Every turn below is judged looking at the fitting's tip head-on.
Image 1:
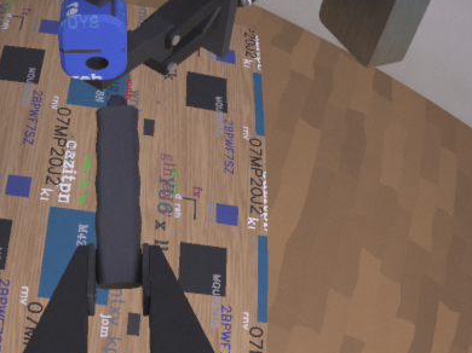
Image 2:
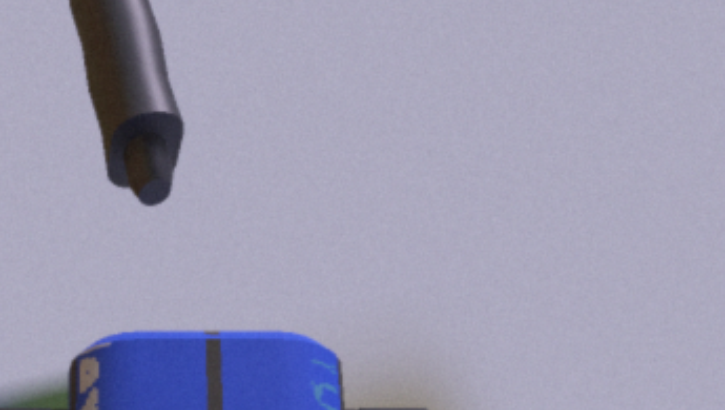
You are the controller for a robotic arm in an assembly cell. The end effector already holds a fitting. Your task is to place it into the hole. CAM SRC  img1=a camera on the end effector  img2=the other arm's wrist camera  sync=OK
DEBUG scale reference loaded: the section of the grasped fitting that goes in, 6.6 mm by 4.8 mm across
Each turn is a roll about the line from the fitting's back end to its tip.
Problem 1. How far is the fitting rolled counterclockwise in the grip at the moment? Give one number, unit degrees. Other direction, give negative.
-6
